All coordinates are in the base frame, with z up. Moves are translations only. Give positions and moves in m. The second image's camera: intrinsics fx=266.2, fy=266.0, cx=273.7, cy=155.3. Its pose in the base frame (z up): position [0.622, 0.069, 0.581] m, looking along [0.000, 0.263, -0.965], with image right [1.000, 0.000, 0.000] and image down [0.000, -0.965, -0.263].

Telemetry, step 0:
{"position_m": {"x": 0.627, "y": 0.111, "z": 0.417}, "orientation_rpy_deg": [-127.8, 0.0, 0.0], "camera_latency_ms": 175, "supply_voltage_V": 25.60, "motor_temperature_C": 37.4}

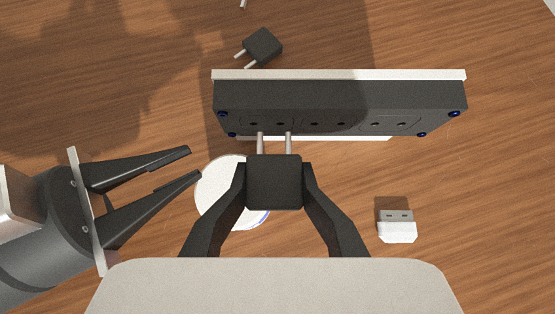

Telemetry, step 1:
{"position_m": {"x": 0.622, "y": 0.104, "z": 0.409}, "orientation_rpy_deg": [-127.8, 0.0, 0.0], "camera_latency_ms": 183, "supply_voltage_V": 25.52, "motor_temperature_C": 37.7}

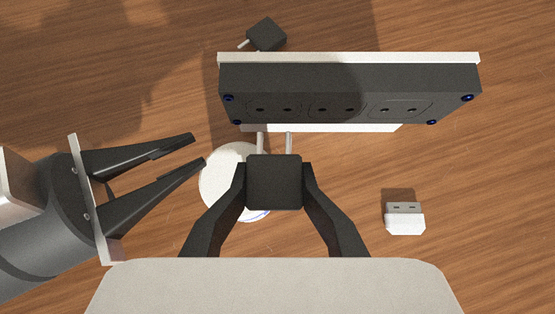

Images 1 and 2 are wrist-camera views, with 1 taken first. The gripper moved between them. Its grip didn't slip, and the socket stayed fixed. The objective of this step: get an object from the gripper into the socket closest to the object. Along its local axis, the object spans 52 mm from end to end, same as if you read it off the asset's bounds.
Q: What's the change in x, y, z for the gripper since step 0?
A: {"x": -0.005, "y": -0.007, "z": -0.008}
